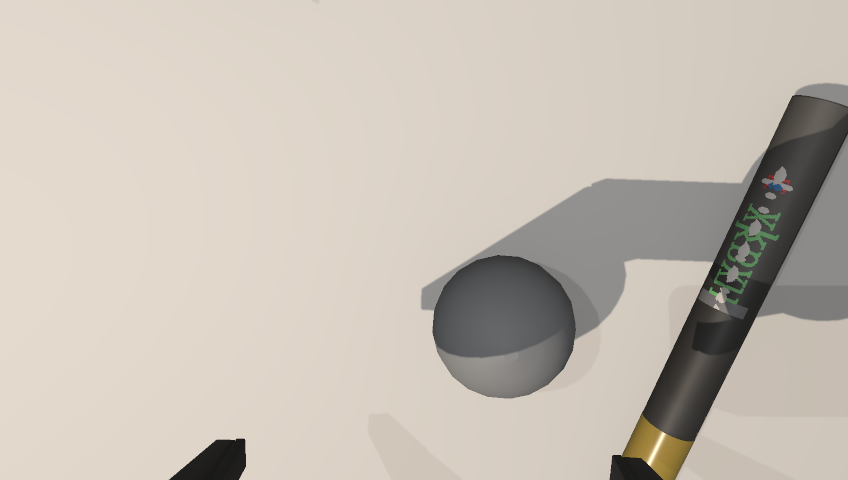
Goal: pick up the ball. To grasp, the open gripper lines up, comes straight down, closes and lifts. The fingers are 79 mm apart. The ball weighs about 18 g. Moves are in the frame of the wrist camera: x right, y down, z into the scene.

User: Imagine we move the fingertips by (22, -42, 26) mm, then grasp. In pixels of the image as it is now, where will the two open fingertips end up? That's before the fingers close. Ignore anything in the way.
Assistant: (361, 255) and (665, 267)

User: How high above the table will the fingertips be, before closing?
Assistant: 23 mm

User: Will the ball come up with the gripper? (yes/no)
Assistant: no
